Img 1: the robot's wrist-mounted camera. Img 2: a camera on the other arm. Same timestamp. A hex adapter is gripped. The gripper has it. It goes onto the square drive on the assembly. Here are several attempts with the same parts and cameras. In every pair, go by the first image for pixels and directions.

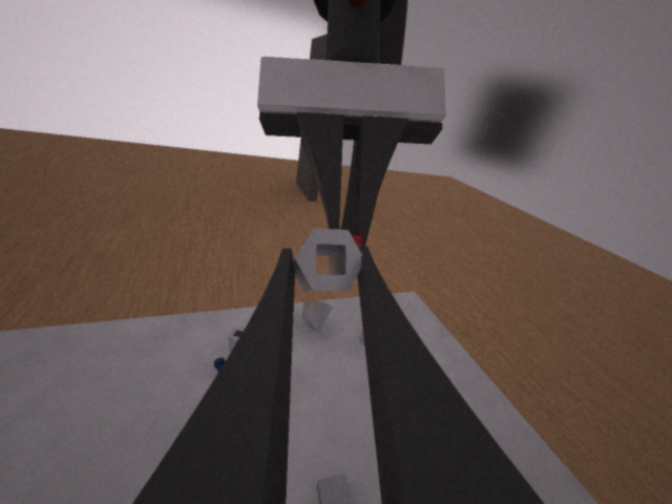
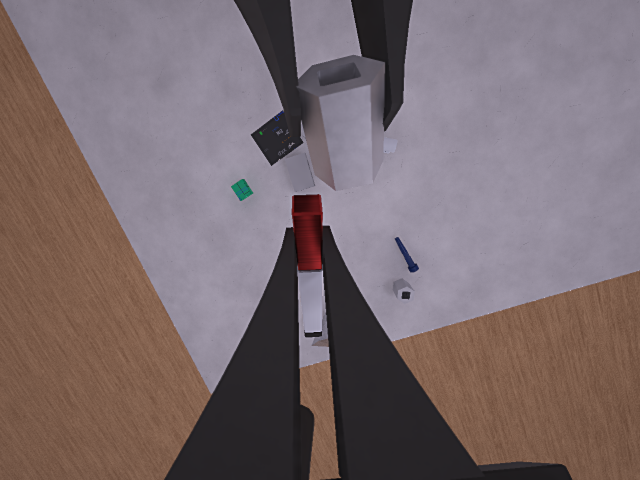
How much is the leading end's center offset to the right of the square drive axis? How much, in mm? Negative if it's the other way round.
-19.7
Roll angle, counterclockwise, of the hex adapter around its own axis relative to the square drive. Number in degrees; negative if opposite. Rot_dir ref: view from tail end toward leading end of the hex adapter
+2
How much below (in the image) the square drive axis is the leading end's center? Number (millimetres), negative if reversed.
+14.4
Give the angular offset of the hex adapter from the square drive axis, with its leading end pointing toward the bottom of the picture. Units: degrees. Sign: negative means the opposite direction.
+1
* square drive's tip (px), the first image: [350, 244]
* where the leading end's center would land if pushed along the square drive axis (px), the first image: [317, 268]

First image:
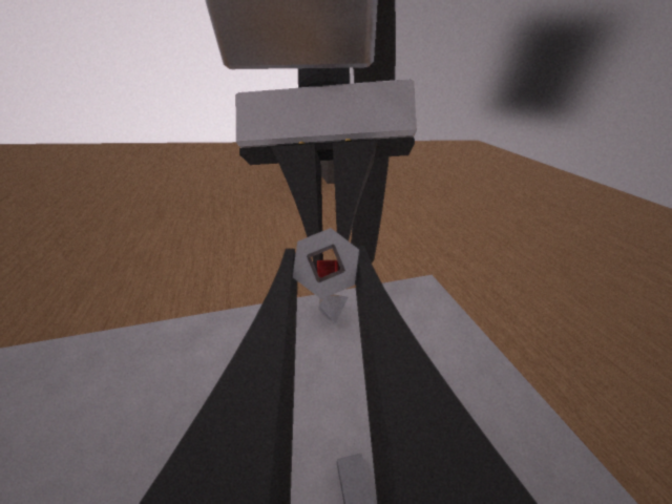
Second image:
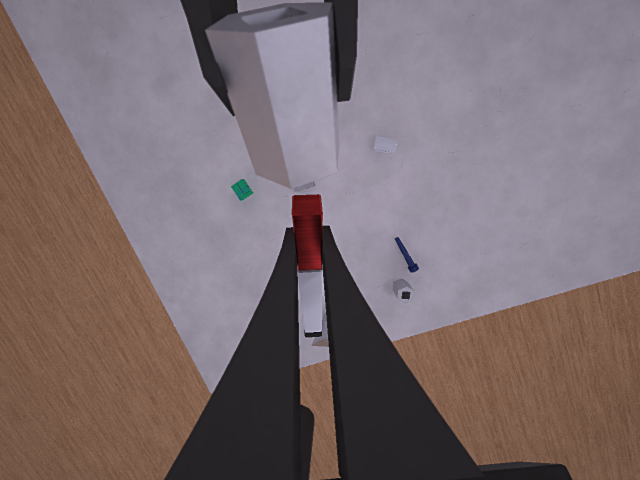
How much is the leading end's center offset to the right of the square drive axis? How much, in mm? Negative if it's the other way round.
+1.7
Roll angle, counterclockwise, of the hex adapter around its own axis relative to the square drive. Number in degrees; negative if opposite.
+20
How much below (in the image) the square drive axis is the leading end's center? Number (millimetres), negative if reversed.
-4.0
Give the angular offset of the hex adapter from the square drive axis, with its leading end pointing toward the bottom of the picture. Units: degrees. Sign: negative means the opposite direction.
0
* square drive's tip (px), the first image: [326, 269]
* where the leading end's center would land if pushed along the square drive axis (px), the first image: [329, 263]

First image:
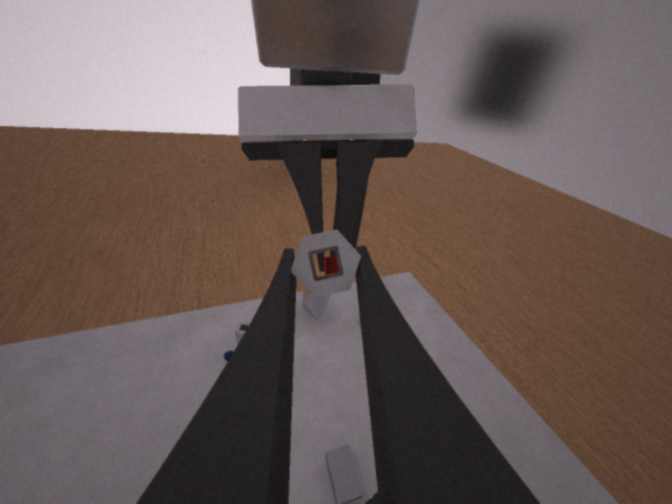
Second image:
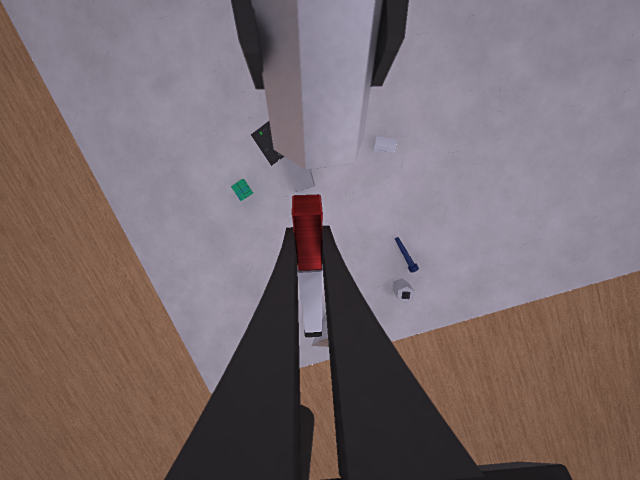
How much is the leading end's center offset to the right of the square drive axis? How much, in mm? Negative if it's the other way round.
-5.4
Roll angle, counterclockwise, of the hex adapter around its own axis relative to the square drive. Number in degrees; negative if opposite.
+10
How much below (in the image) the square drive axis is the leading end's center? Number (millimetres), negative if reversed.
-1.7
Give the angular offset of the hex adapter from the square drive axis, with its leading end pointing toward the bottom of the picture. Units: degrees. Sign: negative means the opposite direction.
0
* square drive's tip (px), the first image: [333, 265]
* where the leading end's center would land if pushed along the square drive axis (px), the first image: [325, 263]

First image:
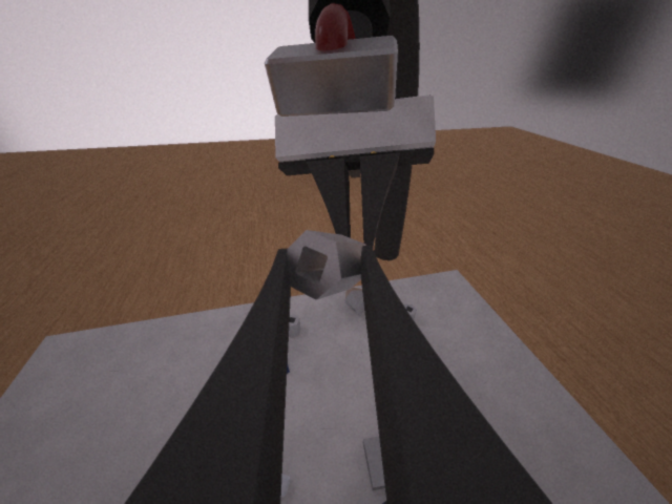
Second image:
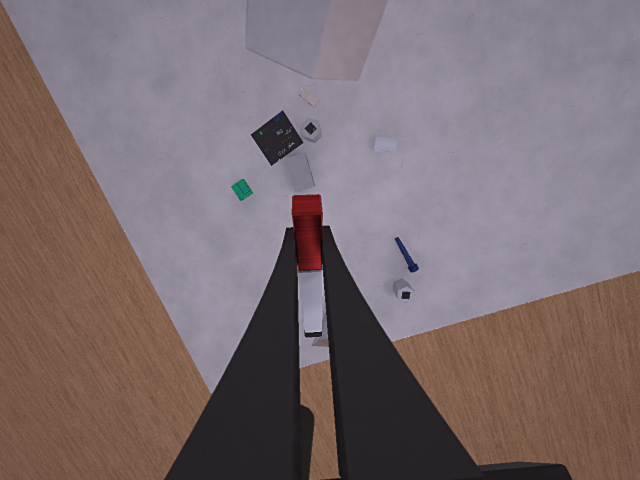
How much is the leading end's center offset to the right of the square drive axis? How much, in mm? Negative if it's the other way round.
-0.8
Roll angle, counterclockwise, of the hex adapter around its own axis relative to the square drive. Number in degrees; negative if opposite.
-23
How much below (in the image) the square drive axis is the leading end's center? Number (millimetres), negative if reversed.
-5.5
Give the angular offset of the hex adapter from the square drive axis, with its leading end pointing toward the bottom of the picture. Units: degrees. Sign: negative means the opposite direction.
-1
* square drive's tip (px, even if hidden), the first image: [355, 268]
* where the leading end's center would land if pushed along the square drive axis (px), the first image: [354, 261]

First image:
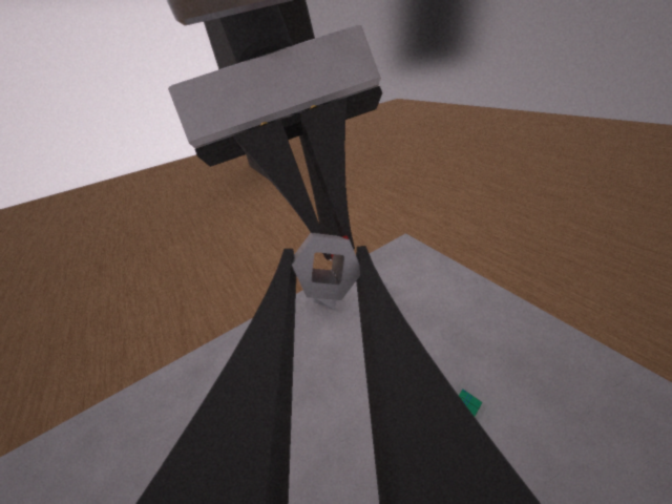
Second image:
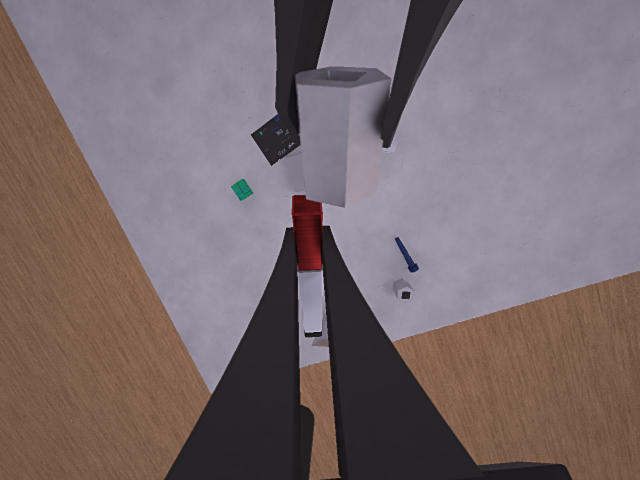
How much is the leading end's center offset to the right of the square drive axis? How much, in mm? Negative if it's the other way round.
-11.6
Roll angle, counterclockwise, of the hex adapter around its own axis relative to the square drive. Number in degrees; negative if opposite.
-27
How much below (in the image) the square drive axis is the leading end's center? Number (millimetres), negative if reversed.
+5.2
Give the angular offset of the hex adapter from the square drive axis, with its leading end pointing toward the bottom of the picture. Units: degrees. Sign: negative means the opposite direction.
-6
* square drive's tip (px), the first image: [340, 248]
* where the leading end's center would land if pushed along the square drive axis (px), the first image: [321, 257]

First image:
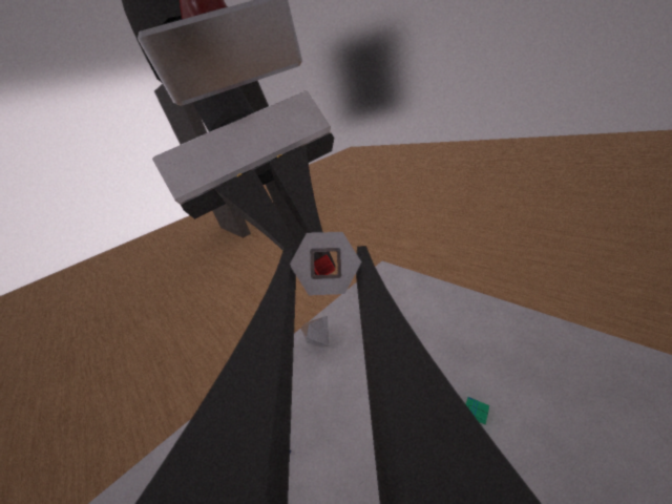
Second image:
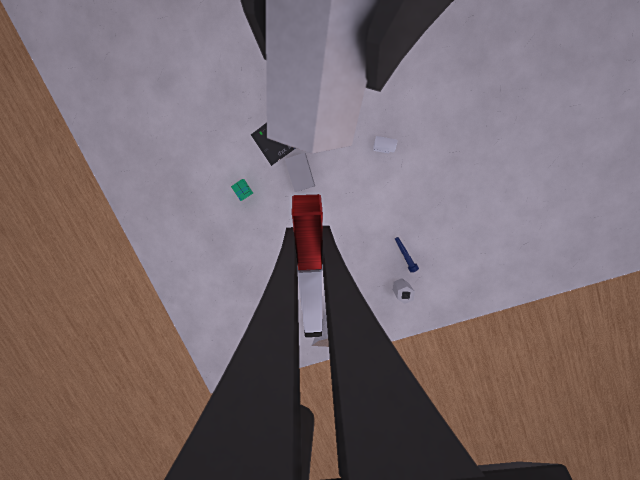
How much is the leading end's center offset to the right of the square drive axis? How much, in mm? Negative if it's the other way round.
-0.8
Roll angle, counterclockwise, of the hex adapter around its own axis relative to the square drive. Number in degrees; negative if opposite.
-29
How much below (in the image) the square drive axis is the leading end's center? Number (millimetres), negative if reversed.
+2.2
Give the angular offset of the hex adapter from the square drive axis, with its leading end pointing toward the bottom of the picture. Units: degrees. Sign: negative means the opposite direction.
-8
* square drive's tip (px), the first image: [323, 266]
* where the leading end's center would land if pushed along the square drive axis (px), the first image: [322, 269]
